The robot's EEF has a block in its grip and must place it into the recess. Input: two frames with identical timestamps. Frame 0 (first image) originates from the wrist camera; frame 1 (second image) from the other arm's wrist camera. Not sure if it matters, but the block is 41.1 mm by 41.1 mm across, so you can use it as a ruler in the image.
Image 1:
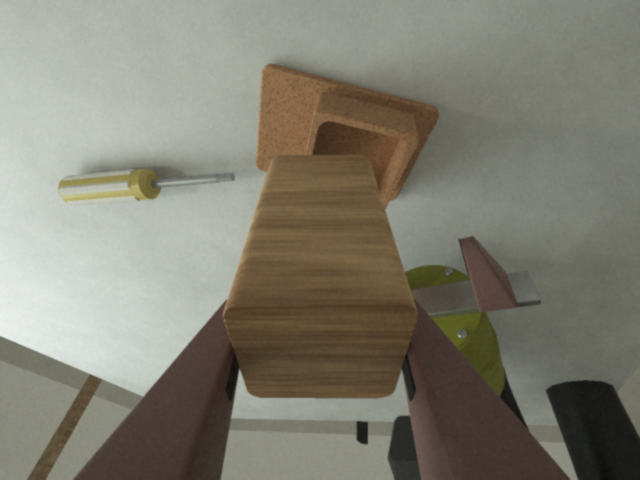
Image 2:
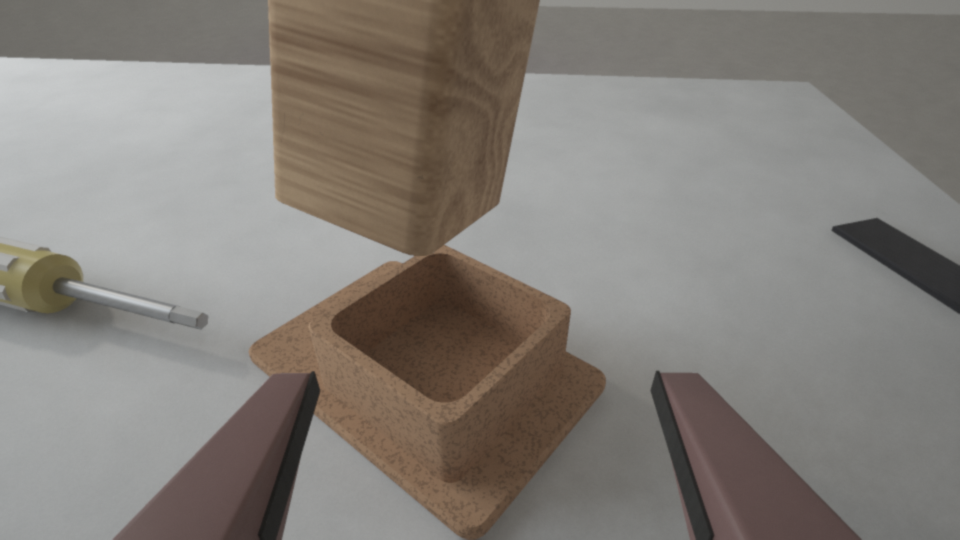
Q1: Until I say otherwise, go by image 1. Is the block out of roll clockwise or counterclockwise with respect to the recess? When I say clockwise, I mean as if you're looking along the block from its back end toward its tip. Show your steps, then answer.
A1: Across its tip, its midline runs from (273, 199) to (366, 199)
Matched to the recess, that would run from (273, 190) to (364, 207)
So it's rolled about 13° counterclockwise
Answer: counterclockwise
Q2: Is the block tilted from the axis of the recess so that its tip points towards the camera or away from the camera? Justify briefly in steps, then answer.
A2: If it were straight, the block would be seen about 40° from end-on
It's seen about 30° from end-on
Its back end leans 40 - 30 = 10° towards the camera, so its tip points away from the camera
Answer: away
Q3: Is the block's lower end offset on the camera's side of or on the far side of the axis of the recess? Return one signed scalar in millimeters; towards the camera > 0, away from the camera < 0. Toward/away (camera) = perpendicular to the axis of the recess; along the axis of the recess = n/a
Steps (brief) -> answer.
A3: Image 1: tip at (320, 199), recess at (352, 169)
Image 2: tip at (394, 198), recess at (442, 315)
Let g be the gap along the axis, d the offset away from image 1's camera, and s the offset to the right in image 1
s ≈ -14.0 mm
In image 1 it looks 13.2 mm out along the axis: 0.56 g + 0.83 d + 0.07 s = 13.2
In image 2 it looks 28.8 mm out along the axis: 0.75 g - 0.54 d - 0.38 s = 28.8
Solving: g = 29.3 mm, d = -2.7 mm
Answer: 2.7
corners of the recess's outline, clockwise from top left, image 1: (319, 118), (412, 141), (378, 209), (303, 192)
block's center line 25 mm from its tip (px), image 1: (320, 233)
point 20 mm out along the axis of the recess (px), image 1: (351, 193)
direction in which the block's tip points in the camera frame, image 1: [0.01, -0.62, 0.79]
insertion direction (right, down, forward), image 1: [0.11, -0.73, 0.67]
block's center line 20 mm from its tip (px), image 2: (402, 116)
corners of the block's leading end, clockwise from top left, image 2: (265, 197), (375, 154), (505, 200), (422, 261)
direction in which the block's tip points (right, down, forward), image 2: [-0.16, 0.84, 0.51]
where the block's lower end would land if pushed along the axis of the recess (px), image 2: (404, 293)
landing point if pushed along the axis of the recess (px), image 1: (326, 162)
